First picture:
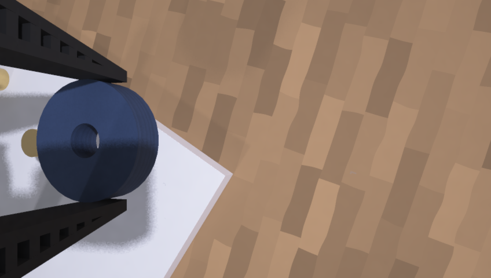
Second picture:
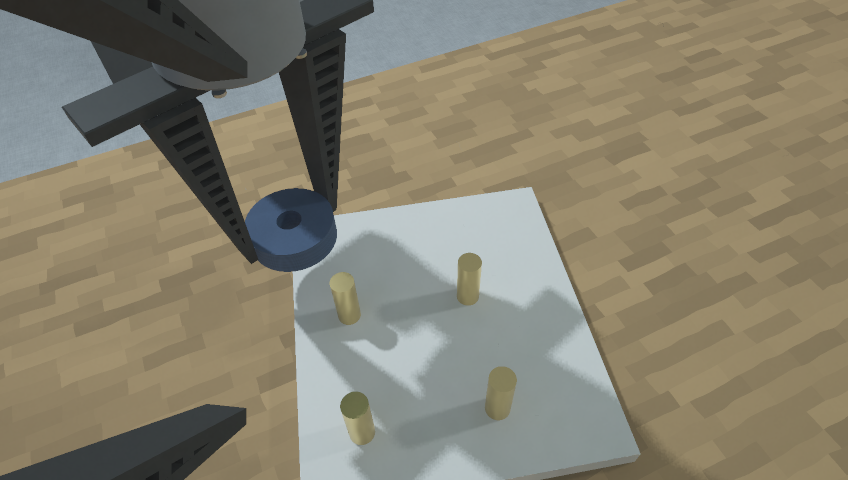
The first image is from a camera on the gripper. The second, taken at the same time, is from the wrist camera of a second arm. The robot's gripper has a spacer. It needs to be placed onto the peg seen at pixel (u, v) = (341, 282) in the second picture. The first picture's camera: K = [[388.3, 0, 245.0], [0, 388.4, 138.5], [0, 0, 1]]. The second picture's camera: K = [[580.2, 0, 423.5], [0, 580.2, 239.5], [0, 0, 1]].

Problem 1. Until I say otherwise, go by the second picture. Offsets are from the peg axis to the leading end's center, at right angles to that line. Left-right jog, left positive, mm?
-16.7 mm
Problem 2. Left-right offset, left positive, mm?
16.7 mm
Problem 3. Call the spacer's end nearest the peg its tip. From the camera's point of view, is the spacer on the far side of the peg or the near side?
The far side
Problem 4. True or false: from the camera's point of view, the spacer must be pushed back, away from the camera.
False
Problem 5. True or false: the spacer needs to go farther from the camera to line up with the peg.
False
